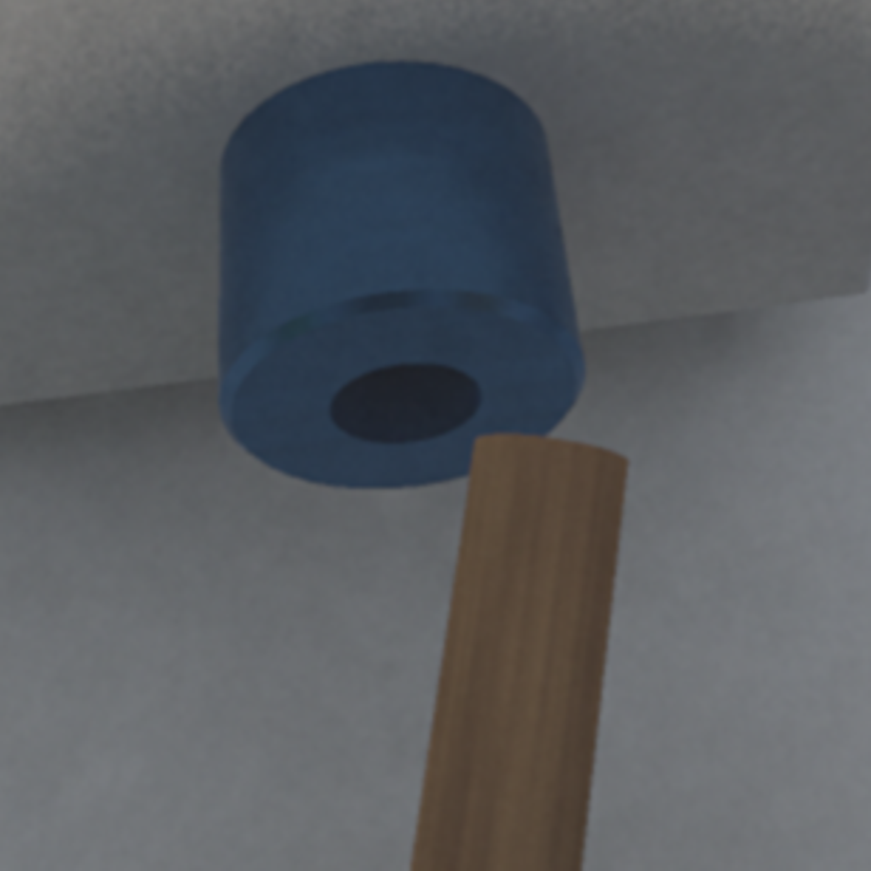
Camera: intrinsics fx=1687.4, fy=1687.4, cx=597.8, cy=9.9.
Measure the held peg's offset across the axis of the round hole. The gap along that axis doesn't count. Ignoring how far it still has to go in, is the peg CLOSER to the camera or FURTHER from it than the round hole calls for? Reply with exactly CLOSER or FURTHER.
CLOSER
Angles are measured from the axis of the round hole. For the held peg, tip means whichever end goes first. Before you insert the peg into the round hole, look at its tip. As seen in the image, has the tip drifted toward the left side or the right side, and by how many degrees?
The right side, 15 degrees
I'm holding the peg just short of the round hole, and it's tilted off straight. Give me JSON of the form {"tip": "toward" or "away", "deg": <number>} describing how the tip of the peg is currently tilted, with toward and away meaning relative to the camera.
{"tip": "toward", "deg": 19}
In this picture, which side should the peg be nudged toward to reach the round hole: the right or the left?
It should be nudged toward the left.
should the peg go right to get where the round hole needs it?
no
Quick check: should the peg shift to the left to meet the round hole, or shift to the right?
It should shift to the left.
